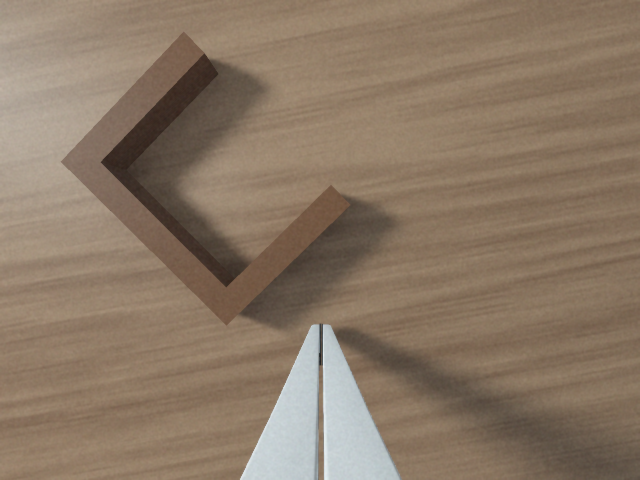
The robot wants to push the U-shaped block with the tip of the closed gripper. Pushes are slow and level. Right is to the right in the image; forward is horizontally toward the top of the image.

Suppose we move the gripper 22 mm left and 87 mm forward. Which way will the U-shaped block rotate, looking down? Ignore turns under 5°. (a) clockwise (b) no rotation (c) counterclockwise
c

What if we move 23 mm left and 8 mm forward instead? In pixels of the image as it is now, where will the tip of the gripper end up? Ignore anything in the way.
(284, 315)

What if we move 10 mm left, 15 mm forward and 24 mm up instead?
(301, 320)
